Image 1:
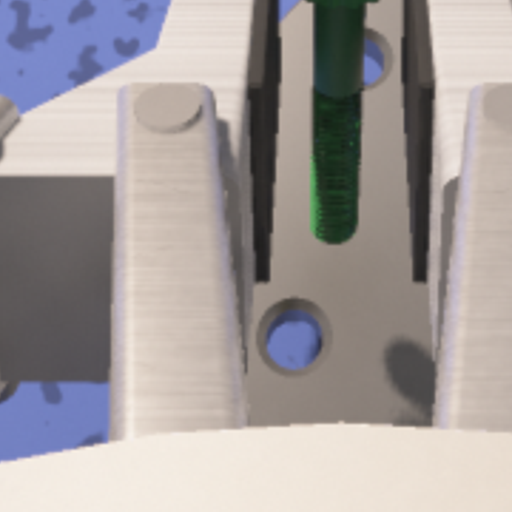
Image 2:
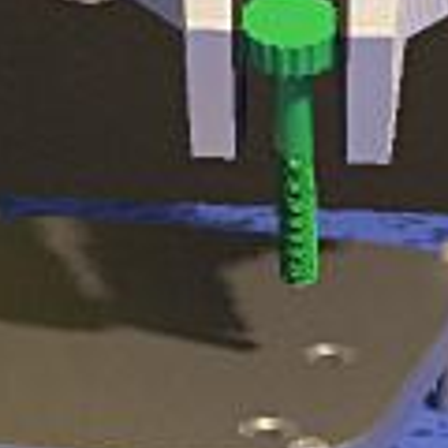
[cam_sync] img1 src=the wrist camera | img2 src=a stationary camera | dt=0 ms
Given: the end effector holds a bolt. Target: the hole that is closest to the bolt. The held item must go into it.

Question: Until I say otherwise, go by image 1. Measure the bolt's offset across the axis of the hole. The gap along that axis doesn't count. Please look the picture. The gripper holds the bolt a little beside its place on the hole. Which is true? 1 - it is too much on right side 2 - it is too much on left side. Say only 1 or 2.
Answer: 1
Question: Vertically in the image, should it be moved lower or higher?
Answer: Lower
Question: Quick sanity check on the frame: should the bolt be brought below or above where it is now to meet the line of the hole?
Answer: Below
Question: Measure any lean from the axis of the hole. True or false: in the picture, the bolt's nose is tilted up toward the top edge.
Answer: False
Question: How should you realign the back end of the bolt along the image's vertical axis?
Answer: Tilt it down
